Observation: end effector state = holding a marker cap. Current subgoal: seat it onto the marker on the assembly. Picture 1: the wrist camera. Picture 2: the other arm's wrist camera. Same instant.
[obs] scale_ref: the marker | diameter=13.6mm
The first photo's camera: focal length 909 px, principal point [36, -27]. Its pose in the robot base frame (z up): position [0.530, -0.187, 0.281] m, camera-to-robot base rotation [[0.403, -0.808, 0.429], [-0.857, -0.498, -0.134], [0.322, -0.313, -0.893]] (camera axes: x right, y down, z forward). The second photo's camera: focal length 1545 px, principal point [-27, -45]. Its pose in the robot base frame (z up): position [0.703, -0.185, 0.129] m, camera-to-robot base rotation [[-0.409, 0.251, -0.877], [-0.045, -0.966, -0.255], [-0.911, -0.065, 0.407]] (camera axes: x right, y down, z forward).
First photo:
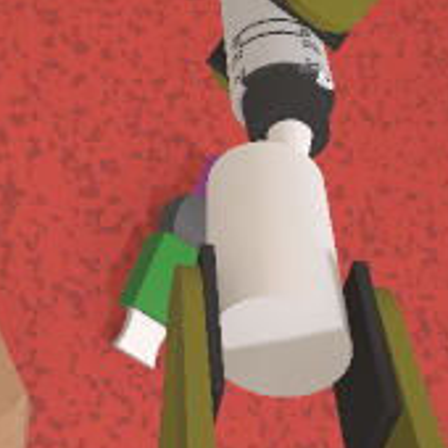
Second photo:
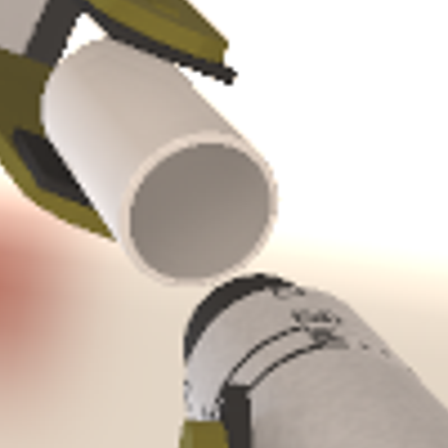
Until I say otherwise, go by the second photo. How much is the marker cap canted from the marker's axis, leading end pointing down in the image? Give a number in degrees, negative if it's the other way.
7
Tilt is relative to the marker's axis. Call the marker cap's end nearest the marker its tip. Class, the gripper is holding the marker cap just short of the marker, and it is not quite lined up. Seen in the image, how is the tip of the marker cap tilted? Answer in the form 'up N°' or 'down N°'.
down 7°
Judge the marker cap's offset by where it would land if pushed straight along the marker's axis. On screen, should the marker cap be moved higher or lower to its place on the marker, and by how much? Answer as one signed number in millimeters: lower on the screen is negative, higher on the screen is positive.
-6.7 mm
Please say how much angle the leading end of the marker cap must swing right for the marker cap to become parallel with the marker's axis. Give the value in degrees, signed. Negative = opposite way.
-5
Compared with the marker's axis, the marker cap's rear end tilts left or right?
Left
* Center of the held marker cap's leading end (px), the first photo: [264, 186]
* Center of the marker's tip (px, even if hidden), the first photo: [293, 159]
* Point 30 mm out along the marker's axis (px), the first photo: [324, 336]
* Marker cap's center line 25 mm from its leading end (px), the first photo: [276, 325]
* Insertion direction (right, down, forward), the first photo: [0.10, -0.56, 0.82]
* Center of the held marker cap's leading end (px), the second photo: [200, 212]
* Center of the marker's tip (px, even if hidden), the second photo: [235, 318]
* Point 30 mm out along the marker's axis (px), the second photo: [154, 208]
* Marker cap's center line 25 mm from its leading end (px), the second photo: [120, 113]
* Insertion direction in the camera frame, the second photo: [0.13, 0.17, -0.98]
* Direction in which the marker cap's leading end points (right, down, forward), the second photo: [0.21, 0.28, -0.94]
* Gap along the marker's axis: 9.3 mm
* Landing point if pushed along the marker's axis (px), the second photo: [229, 247]
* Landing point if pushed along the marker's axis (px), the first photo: [258, 139]
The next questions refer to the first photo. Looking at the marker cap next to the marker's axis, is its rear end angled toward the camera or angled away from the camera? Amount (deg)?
Toward, 8°
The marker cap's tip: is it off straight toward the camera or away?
Away, by 8°.
